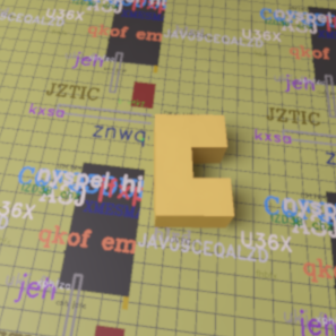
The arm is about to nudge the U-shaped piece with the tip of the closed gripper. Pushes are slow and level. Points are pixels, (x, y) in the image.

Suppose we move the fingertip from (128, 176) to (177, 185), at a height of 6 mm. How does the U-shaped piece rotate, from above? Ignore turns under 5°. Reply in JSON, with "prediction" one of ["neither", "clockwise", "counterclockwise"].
{"prediction": "counterclockwise"}
